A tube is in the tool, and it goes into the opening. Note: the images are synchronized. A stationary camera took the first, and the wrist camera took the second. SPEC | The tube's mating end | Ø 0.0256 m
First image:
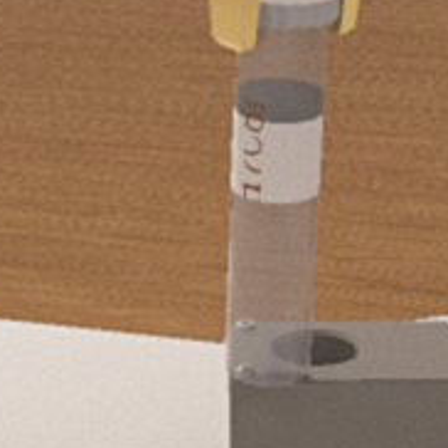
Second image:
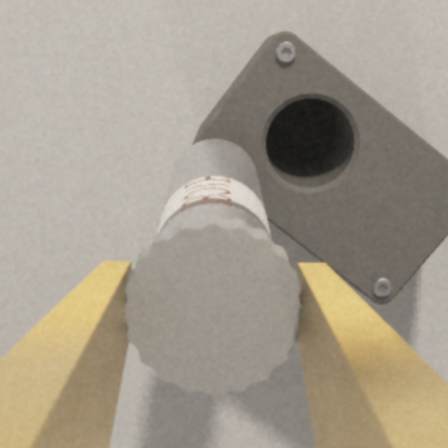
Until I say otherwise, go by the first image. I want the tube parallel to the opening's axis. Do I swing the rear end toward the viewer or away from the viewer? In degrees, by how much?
Away, 2°
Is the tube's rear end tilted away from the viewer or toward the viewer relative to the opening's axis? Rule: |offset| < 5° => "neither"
neither
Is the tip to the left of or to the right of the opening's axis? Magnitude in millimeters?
Left, 15.3 mm
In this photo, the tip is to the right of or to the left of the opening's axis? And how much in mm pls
Left, 15.3 mm
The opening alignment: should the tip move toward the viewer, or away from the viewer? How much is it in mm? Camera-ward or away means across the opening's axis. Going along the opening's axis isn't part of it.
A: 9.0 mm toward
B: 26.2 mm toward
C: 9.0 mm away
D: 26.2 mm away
D
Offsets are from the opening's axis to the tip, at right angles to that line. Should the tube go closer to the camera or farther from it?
Farther
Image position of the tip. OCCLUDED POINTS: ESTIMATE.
(267, 370)
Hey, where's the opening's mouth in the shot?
(316, 347)
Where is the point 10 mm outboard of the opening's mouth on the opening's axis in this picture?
(316, 317)
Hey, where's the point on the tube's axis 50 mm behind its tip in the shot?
(274, 215)
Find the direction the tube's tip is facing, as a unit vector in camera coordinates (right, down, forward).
[-0.03, 0.95, 0.32]
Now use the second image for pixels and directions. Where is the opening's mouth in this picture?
(310, 144)
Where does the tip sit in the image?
(214, 181)
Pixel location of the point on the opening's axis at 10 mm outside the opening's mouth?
(313, 147)
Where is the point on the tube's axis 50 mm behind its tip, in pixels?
(214, 221)
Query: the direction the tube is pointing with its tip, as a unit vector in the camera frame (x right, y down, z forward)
[0.01, -0.32, 0.95]
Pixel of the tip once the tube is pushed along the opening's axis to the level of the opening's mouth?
(214, 179)
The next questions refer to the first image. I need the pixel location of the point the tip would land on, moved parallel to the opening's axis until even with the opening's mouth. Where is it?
(267, 381)
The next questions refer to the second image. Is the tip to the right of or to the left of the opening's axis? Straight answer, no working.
Left
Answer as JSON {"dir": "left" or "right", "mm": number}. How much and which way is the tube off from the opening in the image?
{"dir": "left", "mm": 28.4}
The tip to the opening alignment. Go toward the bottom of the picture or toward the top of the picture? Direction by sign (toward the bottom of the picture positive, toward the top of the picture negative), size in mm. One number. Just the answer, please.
-10.8
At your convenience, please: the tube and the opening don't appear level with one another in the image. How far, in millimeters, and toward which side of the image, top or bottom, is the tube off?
Toward the bottom, 10.8 mm
